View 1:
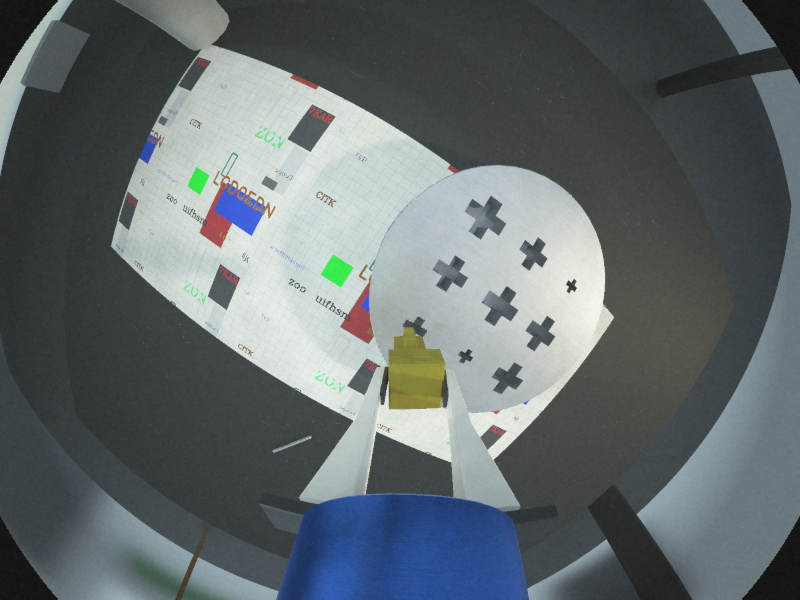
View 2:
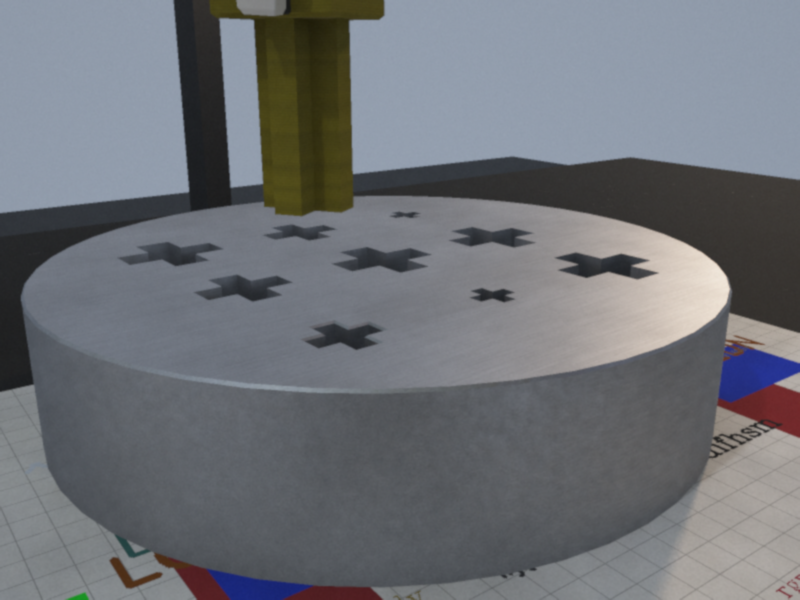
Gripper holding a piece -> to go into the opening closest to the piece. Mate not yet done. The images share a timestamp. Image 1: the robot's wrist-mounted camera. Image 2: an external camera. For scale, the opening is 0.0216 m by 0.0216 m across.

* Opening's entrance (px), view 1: (414, 328)
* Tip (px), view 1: (407, 340)
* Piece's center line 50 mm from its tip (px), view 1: (414, 375)
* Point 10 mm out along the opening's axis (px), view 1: (416, 333)
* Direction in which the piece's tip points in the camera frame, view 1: [-0.04, -0.27, 0.96]
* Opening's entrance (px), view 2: (344, 334)
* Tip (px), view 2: (308, 207)
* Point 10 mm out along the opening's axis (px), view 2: (344, 299)
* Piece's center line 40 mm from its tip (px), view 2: (302, 38)
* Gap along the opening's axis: 36.4 mm
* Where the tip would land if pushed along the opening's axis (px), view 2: (313, 343)
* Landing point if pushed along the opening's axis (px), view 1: (404, 323)
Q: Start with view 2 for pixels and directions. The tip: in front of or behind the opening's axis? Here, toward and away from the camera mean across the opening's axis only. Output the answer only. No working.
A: In front
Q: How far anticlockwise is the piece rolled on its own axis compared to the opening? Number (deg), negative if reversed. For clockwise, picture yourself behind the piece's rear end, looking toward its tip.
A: 30
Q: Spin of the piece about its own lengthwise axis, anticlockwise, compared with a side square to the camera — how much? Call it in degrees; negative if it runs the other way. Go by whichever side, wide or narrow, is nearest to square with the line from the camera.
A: -27
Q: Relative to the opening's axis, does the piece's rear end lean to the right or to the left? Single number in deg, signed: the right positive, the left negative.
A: 0
